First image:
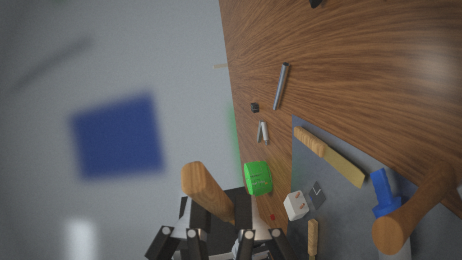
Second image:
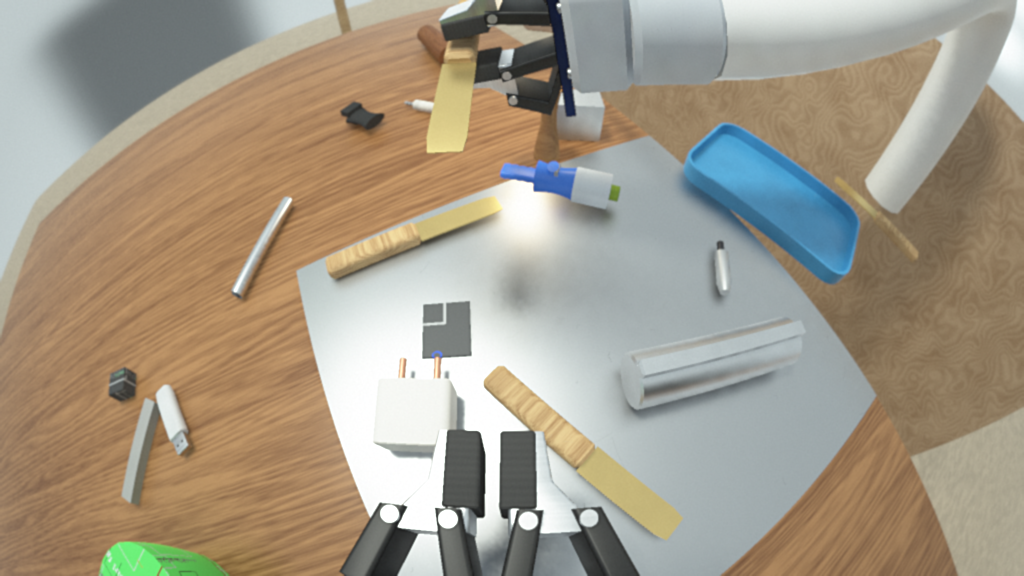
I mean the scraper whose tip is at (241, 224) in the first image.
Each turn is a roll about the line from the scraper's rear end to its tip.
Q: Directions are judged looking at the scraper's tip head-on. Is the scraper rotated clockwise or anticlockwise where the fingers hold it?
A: Clockwise
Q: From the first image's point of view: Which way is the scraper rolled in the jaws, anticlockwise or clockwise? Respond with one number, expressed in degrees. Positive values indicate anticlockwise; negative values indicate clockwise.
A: 11
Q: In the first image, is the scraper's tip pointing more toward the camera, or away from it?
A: Away
